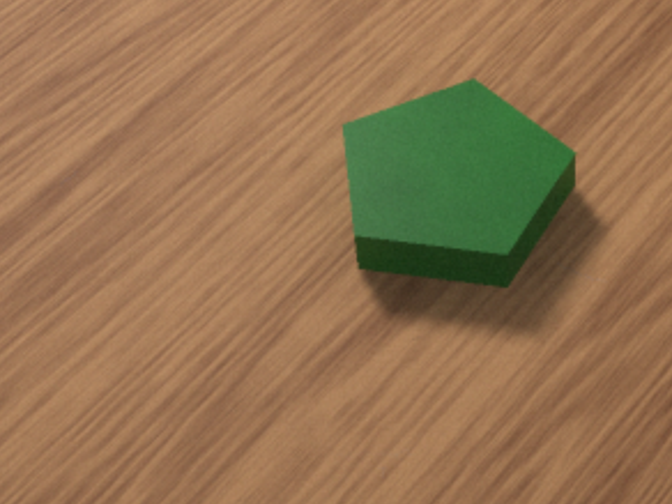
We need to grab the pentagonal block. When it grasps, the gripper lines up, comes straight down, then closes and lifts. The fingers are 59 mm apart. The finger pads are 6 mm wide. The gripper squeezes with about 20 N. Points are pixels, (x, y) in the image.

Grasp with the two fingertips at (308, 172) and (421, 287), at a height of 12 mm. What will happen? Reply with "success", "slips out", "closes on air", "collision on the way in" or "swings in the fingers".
slips out
